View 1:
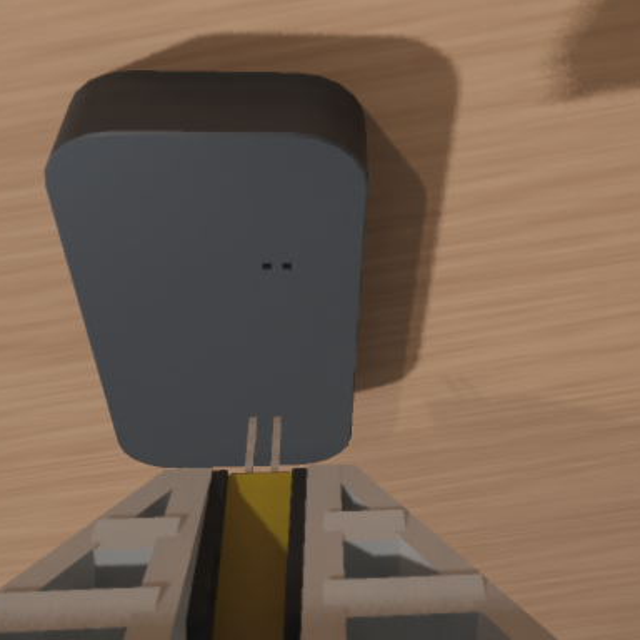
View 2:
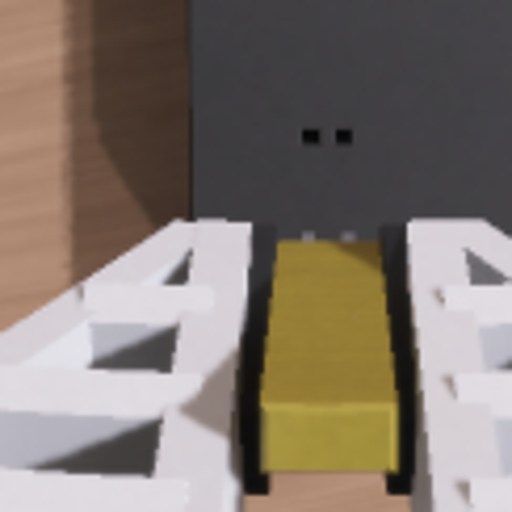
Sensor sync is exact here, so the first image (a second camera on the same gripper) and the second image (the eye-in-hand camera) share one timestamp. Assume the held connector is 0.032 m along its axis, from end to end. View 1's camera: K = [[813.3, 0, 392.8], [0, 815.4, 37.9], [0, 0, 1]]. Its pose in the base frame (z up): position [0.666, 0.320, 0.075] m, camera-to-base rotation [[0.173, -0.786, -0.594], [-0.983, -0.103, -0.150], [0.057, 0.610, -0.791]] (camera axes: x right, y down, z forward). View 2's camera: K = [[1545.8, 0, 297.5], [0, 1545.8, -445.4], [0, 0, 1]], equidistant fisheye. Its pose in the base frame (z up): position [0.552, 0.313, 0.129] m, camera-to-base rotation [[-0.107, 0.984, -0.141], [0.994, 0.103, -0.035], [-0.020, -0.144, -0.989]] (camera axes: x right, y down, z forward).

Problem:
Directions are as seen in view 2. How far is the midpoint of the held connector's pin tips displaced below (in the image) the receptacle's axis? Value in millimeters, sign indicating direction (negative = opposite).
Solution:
2.0

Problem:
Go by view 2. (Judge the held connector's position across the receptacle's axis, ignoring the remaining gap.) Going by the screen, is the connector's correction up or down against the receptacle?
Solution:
The correction is up on the screen.
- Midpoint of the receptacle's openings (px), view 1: (277, 266)
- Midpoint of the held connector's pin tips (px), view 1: (265, 418)
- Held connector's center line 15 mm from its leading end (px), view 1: (254, 582)
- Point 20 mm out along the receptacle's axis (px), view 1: (267, 423)
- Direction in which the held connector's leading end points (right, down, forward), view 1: [-0.06, -0.61, 0.79]
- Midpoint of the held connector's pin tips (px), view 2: (328, 238)
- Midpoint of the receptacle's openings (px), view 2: (327, 137)
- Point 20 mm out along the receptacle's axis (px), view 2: (326, 206)
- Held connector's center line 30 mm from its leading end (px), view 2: (328, 420)
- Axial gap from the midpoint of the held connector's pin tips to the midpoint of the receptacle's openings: 20.6 mm
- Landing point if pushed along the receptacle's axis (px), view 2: (328, 162)
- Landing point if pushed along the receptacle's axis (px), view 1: (276, 256)

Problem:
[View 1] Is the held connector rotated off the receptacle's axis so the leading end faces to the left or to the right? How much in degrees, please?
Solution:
0 degrees
